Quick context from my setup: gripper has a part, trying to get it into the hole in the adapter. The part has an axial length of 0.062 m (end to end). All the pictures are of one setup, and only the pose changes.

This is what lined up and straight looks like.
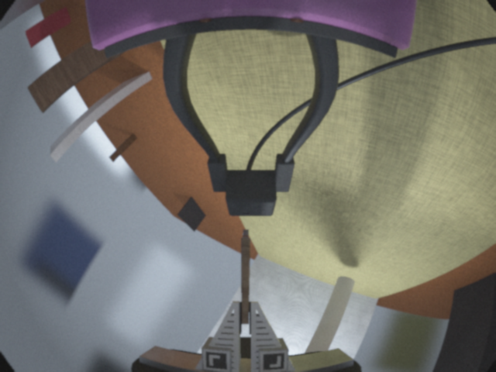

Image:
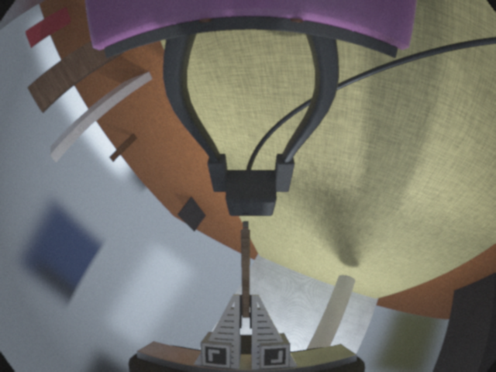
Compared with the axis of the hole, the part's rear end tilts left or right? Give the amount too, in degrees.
1 degree right

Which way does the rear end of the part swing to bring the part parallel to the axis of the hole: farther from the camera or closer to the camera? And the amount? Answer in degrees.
0 degrees

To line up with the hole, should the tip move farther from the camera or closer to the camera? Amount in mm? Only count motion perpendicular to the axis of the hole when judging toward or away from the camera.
3.6 mm farther

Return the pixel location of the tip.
(245, 221)

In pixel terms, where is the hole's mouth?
(246, 213)

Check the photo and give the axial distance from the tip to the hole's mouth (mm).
7.2
